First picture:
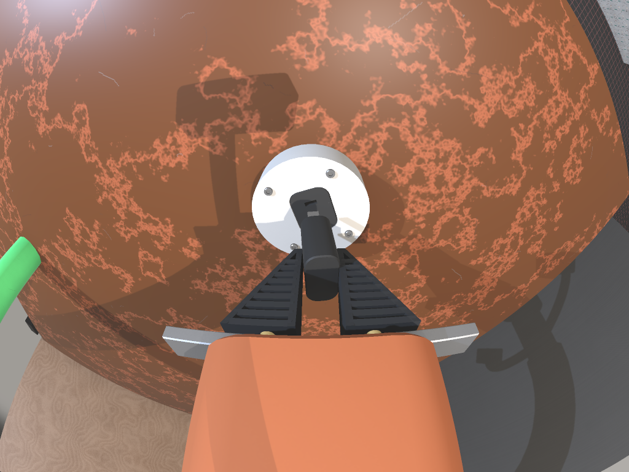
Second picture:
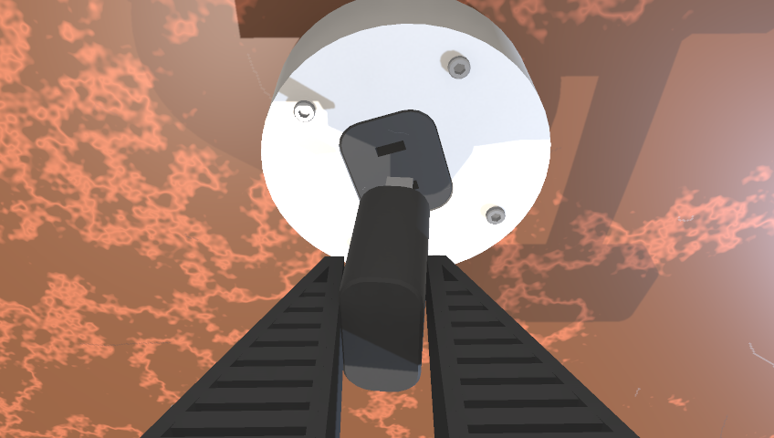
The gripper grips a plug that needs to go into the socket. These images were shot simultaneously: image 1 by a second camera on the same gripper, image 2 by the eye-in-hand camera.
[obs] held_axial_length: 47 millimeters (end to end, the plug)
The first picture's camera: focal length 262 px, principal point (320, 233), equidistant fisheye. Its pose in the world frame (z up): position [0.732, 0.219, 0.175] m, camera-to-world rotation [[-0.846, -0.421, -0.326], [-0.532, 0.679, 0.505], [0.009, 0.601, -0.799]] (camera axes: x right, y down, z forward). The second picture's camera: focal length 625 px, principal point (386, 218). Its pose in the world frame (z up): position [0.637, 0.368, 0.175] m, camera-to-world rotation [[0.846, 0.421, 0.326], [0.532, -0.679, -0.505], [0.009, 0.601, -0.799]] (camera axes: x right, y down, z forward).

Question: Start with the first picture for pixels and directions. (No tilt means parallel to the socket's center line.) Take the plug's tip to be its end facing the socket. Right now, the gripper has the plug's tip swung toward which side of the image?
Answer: Left
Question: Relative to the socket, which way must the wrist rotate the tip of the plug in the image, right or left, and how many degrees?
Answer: Right, 6 degrees
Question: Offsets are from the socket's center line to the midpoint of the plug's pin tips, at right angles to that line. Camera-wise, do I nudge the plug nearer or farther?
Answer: farther
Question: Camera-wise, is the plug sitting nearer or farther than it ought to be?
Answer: nearer
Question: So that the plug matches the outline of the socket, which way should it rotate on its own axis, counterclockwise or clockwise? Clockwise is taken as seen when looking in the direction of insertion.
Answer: counterclockwise
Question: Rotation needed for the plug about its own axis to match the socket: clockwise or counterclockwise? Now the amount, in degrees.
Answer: 16° counterclockwise
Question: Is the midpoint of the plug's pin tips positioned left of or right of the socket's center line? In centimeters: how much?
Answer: 0.04 cm left
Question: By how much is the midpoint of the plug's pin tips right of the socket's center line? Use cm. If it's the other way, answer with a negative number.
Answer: -0.04
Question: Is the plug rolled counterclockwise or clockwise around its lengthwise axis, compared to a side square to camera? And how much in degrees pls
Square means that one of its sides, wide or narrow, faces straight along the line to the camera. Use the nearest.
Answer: 6° clockwise
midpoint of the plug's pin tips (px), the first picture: (313, 221)
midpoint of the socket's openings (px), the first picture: (313, 211)
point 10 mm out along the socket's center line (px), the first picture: (313, 220)
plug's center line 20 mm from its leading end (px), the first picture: (316, 243)
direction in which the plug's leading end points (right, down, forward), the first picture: [-0.11, -0.61, 0.79]
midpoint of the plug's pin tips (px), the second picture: (399, 200)
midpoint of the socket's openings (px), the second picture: (397, 168)
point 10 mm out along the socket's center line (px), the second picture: (398, 190)
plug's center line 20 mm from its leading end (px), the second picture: (393, 251)
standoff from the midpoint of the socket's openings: 1.28 cm
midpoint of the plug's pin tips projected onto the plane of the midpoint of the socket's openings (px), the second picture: (398, 172)
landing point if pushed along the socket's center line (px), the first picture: (313, 209)
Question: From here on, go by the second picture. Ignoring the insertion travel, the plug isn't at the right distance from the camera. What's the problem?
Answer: It's too far from the camera.
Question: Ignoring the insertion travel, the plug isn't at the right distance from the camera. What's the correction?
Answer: Bring it closer to the camera.
